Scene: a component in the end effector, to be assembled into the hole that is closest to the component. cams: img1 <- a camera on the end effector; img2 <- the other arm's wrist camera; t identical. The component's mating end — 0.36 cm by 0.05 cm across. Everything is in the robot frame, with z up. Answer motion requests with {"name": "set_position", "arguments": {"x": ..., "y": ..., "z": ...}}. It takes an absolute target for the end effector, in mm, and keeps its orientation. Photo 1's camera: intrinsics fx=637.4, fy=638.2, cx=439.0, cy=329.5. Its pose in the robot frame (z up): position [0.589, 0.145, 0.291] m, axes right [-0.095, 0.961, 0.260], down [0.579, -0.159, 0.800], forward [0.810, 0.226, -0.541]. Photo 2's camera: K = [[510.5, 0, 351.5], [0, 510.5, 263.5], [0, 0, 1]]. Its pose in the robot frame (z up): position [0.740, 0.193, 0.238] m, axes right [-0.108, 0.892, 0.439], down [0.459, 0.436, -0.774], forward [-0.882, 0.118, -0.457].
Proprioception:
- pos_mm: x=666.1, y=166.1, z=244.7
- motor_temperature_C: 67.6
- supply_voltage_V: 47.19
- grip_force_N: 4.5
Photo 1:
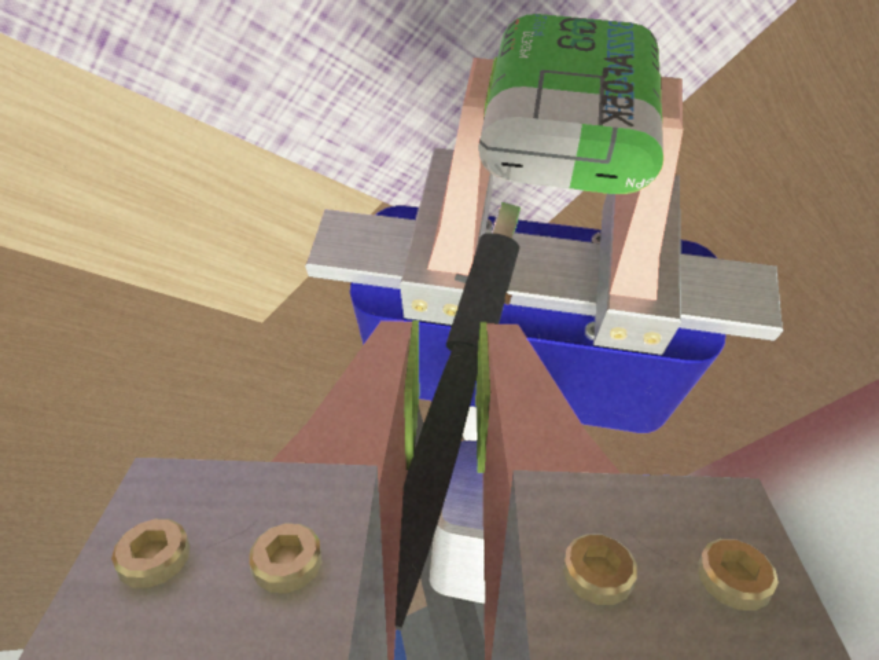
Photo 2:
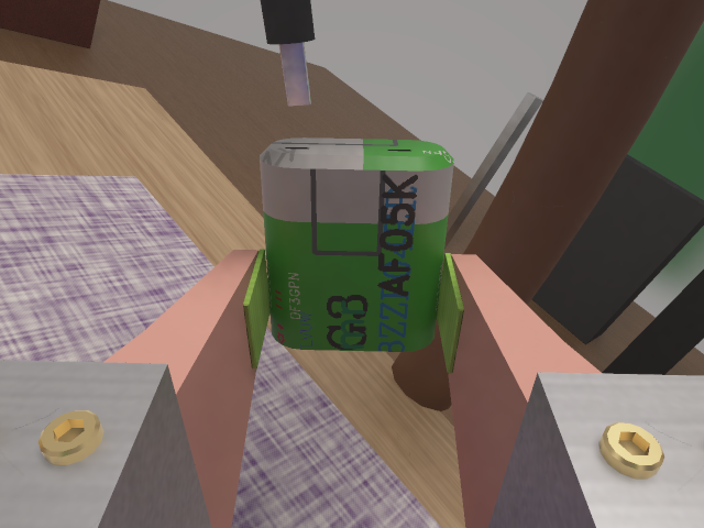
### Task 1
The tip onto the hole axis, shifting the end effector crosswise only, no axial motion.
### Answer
{"name": "set_position", "arguments": {"x": 663.5, "y": 165.1, "z": 244.2}}
